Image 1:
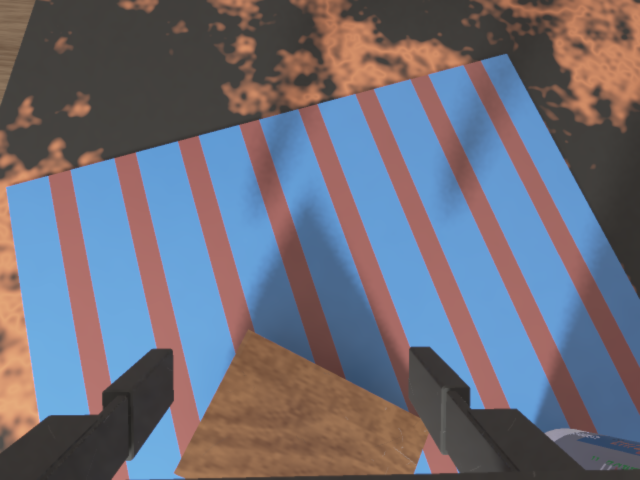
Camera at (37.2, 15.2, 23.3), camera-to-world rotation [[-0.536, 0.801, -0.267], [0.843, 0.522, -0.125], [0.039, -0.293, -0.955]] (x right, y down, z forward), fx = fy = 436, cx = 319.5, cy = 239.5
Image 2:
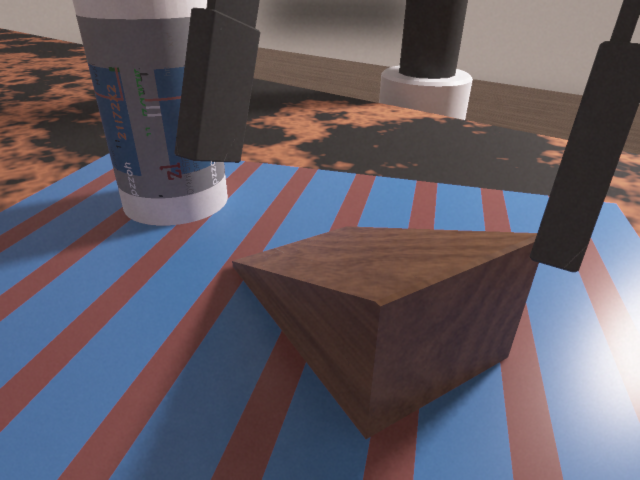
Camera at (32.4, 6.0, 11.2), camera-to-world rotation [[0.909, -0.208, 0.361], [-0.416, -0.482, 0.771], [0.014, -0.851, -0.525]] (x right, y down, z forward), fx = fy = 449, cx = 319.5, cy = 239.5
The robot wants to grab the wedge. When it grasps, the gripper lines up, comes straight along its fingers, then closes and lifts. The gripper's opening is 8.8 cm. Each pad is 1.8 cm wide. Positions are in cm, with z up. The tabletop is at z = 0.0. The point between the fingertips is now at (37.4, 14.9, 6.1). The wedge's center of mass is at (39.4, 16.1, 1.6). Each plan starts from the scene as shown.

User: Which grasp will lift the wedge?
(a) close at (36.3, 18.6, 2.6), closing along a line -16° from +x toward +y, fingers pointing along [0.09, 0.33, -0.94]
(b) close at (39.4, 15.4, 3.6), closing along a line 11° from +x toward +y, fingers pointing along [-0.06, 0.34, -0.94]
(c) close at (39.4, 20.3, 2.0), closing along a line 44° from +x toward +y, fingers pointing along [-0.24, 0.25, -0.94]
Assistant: (b)

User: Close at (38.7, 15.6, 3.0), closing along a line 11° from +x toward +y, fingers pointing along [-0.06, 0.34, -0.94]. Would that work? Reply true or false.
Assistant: true

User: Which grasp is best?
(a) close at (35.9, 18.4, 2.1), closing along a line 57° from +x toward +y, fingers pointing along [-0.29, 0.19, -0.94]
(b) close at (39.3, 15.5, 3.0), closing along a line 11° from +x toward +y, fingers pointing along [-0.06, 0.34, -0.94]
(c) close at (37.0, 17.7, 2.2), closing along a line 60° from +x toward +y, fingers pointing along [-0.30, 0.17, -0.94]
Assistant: (b)
